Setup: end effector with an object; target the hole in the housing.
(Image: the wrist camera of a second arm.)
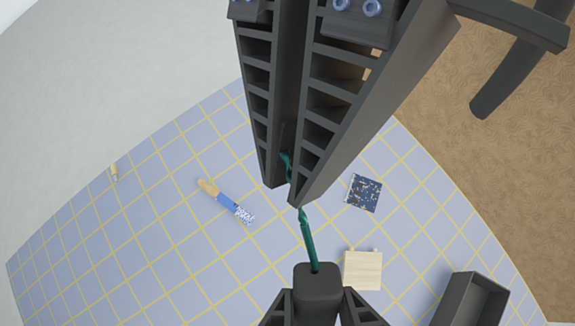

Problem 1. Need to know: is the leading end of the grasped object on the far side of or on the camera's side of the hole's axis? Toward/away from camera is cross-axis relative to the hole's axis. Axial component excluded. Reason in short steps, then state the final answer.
Leading end at [316, 268], hole at [314, 271]
Gap along the axis ≈ 0.9 mm
Pushed straight in, it lands at [315, 269]
Its miss has a component of 1.8 px away from the camera
Scale that way ≈ 1.53 px/mm
Offset = 1.8 / 1.53 = 1.2 mm
=> far side
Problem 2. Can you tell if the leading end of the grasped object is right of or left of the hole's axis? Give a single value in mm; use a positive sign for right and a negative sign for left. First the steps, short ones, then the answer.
Leading end at [316, 268], hole at [314, 271]
Gap along the axis ≈ 0.9 mm
Pushed straight in, it lands at [315, 269]
Its miss has a component of 1.6 px right
Scale that way ≈ 2.09 px/mm
Offset = 1.6 / 2.09 = 0.8 mm
=> 0.8
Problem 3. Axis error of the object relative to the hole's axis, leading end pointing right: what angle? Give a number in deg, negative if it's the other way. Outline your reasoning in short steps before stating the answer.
Leading end at [316, 268]
50 mm back along its center line: [290, 176]
If it were straight, that would be at [324, 176]
The difference has a component of 33.5 px left
At about 2.65 px/mm, that's 33.5 / 2.65 = 12.6 mm
Its tail end leans asin(12.6 / 50) = 15° that way, so its leading end points right
=> 15
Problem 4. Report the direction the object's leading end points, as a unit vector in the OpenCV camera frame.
[0.25, 0.90, 0.36]
